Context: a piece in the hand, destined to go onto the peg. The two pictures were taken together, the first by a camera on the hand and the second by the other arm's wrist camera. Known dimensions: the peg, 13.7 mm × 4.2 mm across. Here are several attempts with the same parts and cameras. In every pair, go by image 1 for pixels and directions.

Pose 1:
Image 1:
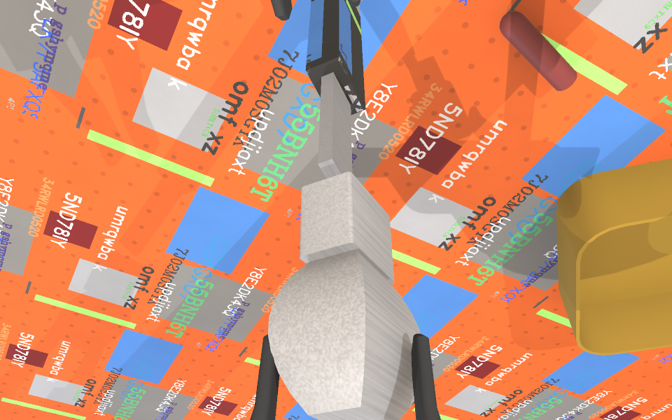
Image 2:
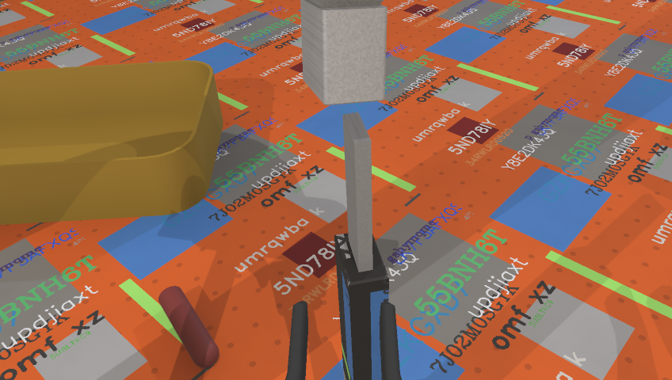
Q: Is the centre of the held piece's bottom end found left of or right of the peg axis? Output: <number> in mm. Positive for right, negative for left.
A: 2.9
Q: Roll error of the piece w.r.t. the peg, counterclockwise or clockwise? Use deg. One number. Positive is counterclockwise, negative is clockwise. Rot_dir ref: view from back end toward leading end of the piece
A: 4
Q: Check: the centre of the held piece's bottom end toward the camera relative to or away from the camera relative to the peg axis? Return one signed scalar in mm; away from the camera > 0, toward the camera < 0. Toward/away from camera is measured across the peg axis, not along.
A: -1.8
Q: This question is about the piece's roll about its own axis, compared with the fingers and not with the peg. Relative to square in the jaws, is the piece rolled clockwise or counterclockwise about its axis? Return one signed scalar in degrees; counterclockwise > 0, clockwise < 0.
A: 28
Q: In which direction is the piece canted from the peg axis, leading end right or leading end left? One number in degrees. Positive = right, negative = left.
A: -1
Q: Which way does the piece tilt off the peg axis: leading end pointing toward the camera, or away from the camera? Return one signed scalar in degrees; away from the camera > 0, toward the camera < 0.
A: -14
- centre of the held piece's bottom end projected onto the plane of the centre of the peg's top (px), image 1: [346, 174]

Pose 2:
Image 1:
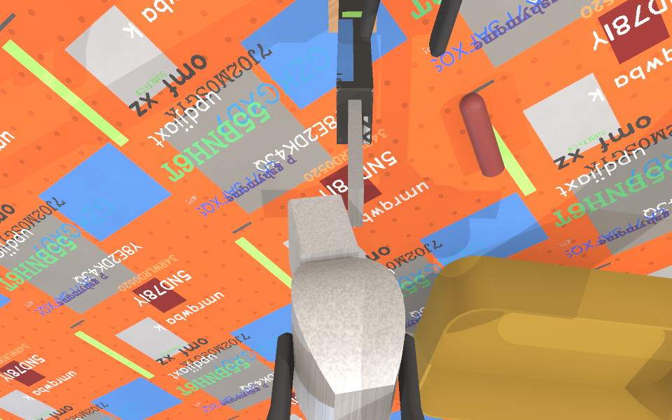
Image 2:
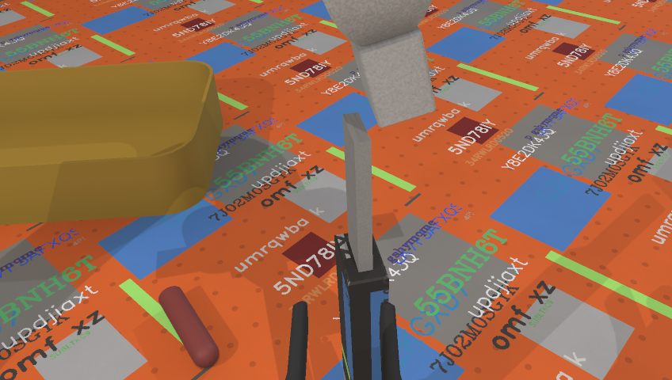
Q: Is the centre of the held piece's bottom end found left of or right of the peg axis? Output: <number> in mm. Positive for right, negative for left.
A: -11.0
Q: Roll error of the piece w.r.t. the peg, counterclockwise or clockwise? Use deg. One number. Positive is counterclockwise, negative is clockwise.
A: -3
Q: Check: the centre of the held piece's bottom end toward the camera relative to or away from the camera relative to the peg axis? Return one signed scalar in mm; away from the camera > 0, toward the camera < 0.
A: 3.2
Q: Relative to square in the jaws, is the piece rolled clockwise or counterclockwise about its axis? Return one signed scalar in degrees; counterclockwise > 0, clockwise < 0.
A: -3
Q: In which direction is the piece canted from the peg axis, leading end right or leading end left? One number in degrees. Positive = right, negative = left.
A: -13
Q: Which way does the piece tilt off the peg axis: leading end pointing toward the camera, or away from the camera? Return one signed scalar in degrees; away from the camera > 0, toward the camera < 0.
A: 0
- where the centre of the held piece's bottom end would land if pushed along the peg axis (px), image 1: [315, 215]

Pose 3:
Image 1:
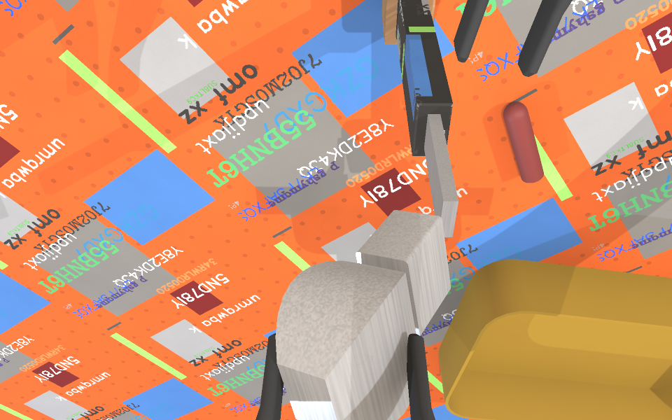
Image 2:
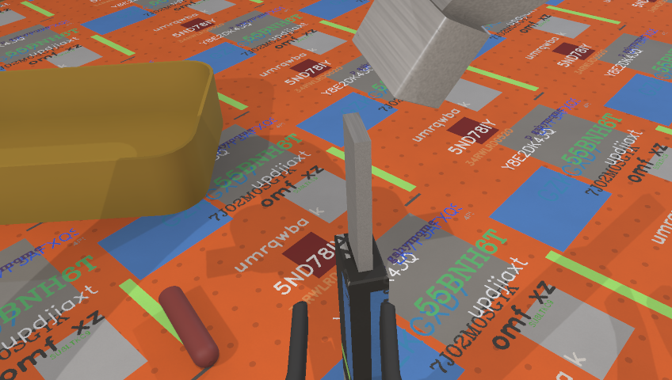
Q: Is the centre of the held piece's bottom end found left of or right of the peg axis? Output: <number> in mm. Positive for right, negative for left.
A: -8.1
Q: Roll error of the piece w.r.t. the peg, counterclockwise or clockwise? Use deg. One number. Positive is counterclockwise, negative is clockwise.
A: 14
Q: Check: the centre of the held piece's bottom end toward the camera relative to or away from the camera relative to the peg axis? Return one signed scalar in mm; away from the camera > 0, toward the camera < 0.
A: -4.1
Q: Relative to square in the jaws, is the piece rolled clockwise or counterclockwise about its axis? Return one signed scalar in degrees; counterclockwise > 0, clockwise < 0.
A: 13
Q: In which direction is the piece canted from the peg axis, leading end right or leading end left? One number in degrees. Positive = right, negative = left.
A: 29
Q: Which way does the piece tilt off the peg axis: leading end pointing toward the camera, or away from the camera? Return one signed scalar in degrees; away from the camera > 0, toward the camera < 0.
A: 11
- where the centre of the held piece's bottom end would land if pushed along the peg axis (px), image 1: [417, 213]

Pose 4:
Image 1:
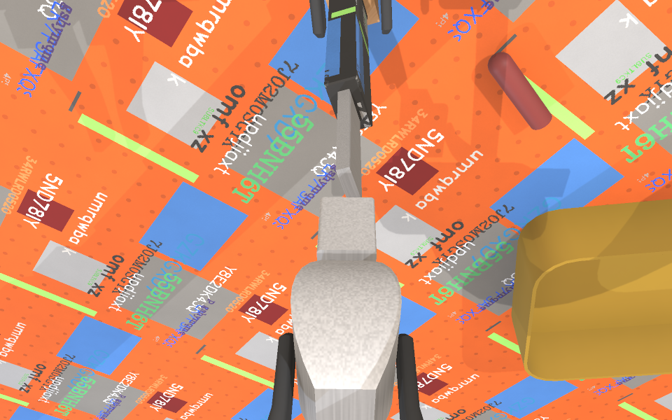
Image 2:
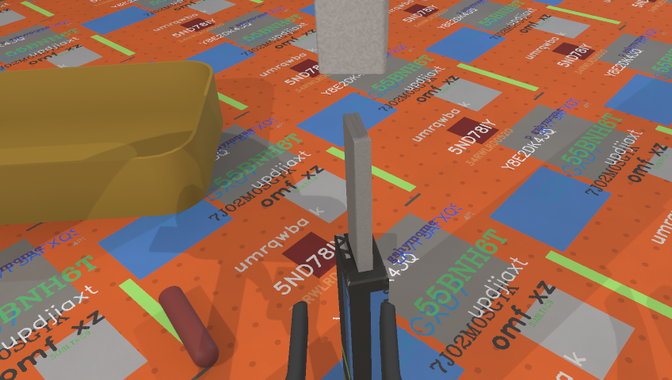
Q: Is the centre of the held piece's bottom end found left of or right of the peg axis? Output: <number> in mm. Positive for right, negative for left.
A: -0.6
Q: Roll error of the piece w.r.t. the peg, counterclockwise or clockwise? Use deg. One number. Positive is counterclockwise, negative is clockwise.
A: -17
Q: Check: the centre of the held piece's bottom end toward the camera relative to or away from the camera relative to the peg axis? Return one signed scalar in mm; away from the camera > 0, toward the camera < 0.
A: -2.2
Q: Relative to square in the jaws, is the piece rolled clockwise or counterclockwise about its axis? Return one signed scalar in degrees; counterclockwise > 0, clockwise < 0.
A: 0
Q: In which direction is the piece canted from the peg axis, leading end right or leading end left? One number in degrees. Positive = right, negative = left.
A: 0
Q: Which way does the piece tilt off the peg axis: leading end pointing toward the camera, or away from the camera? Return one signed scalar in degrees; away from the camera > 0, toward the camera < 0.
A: 1
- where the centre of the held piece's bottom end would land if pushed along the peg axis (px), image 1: [347, 180]

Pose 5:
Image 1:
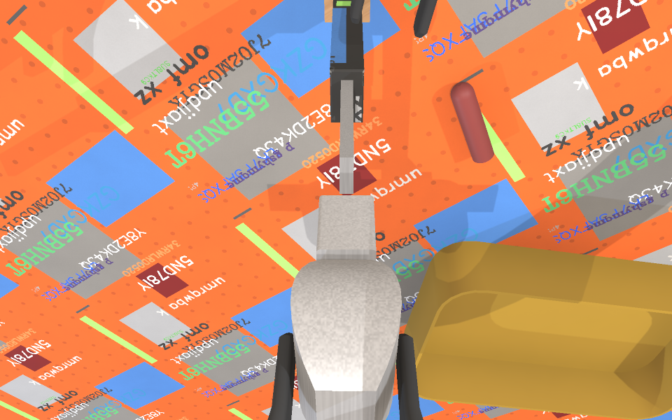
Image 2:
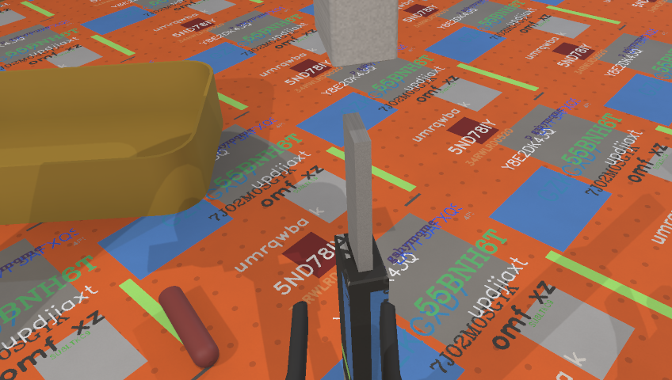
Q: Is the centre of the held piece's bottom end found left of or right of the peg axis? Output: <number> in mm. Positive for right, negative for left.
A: 0.0
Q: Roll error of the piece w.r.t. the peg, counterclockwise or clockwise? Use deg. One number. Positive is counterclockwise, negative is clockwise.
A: 0
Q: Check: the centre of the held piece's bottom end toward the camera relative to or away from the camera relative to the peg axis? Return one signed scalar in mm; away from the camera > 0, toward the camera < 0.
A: 0.0
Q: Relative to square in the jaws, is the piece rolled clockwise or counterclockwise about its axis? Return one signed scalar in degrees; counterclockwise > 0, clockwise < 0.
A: 0
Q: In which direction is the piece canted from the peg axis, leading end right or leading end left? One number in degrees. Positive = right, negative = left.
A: 0
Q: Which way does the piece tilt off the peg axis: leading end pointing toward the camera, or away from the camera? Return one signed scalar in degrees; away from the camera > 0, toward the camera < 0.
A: 0
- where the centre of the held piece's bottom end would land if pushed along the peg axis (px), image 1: [346, 176]
